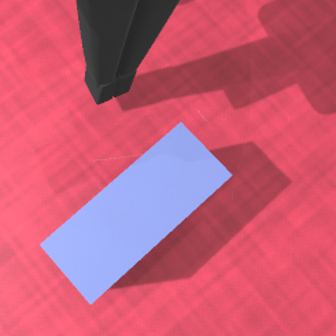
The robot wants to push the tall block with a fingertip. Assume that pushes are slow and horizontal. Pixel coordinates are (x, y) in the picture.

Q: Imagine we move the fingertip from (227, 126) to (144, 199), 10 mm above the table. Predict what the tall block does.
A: It slides along with almost no turn.
